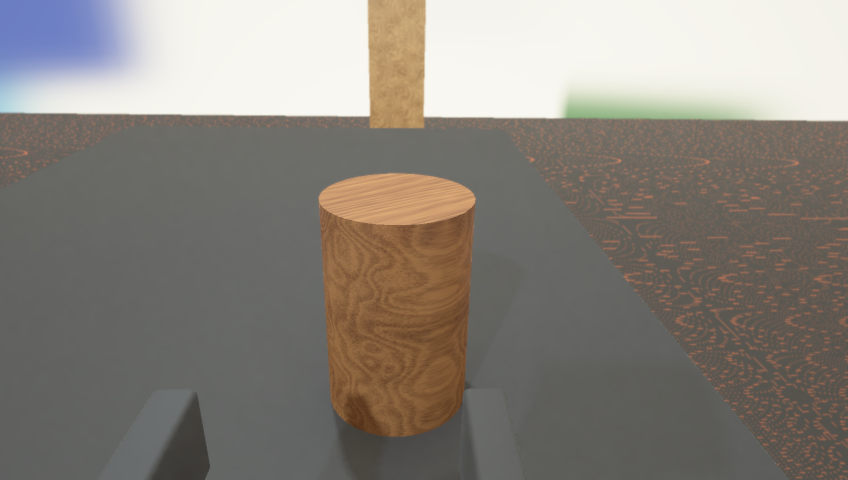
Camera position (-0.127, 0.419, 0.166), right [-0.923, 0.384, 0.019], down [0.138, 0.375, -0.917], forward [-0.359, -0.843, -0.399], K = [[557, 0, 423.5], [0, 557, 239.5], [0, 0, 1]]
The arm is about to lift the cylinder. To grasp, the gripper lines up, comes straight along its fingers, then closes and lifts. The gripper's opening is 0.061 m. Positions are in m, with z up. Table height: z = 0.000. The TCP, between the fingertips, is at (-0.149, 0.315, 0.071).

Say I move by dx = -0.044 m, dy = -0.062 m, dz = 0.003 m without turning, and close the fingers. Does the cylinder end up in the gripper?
No.

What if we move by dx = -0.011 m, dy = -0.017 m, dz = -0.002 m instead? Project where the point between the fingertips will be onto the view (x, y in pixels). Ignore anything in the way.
(359, 383)

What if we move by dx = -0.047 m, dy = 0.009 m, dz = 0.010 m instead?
(527, 371)
